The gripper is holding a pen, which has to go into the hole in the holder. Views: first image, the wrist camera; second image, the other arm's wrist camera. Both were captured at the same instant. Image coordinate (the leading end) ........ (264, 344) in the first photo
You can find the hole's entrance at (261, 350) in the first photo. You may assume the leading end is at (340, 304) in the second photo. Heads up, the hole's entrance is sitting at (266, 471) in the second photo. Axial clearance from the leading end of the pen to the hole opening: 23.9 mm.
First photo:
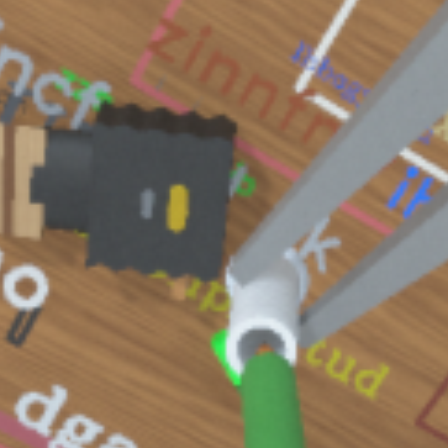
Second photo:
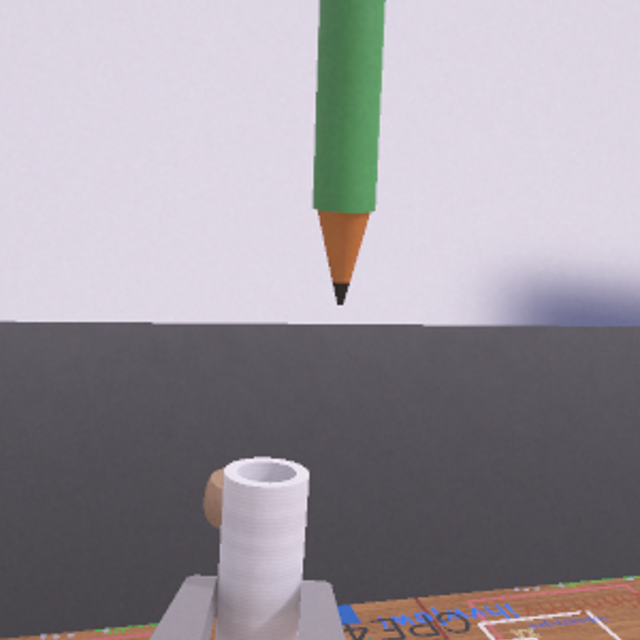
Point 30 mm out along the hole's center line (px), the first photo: (252, 441)
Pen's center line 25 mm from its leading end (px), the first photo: (273, 424)
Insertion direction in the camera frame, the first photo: [0.02, -0.54, 0.84]
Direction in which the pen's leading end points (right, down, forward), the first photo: [-0.06, -0.52, 0.85]
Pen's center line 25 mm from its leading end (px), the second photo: (349, 84)
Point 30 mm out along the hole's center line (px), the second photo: (281, 241)
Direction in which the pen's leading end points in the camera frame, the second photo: [-0.04, 0.98, 0.20]
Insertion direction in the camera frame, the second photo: [-0.07, 0.99, 0.12]
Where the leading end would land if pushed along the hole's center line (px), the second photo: (326, 501)
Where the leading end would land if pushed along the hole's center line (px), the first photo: (270, 278)
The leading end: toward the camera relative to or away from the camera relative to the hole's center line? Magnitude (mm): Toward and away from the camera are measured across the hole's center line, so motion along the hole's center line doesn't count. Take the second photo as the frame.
Toward, 9 mm
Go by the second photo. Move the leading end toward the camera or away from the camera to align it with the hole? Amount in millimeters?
Away, 9 mm
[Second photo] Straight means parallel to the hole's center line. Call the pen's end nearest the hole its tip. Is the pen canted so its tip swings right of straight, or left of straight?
Right
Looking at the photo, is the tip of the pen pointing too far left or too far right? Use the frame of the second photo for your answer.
It's pointing too far right.
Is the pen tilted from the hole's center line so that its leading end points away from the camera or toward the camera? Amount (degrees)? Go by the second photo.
Away, 4 degrees
